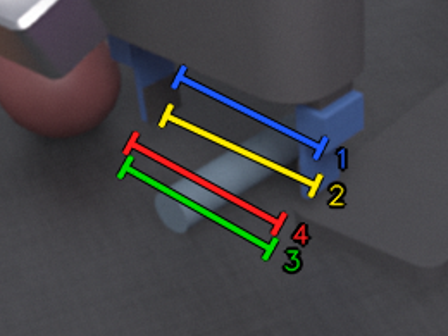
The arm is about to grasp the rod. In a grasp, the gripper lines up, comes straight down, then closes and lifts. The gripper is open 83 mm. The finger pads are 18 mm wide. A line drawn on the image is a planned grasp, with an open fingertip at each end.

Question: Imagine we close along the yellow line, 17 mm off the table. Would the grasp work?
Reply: No
